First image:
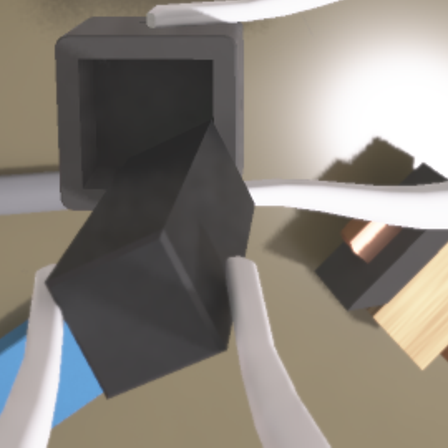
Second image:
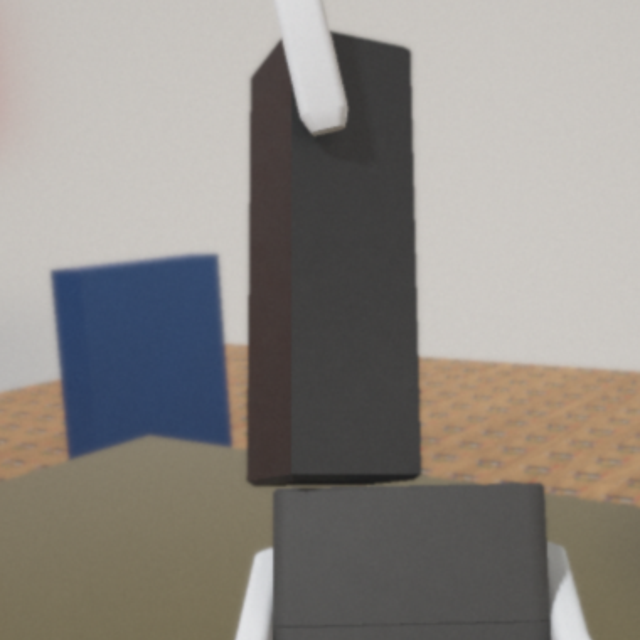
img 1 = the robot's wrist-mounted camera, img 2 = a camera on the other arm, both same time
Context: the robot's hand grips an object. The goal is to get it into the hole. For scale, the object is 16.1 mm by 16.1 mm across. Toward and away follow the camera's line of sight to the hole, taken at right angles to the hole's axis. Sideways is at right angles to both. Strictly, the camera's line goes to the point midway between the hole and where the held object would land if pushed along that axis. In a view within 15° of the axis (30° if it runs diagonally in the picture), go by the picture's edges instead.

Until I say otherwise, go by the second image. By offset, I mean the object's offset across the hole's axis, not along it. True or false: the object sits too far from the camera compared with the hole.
False

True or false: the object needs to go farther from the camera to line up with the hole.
True

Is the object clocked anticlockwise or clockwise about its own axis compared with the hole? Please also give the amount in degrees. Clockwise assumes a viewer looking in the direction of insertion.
Anticlockwise, 27°

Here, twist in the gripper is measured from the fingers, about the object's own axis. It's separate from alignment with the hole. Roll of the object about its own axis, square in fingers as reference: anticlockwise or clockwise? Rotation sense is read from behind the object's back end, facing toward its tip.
Anticlockwise

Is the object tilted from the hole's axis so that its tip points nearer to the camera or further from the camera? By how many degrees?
Nearer, 2°

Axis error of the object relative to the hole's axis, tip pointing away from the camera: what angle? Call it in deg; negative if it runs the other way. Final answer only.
-2
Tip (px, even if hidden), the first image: (191, 179)
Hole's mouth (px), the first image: (146, 125)
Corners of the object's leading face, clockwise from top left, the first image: (134, 159), (210, 123), (250, 200), (173, 234)
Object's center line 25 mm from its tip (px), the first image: (170, 230)
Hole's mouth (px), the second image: (408, 486)
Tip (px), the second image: (331, 483)
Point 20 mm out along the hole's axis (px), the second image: (405, 330)
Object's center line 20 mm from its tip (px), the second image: (330, 319)
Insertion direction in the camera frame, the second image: [0.02, 0.99, -0.17]
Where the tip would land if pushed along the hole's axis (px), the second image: (331, 487)
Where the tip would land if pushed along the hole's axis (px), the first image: (191, 178)
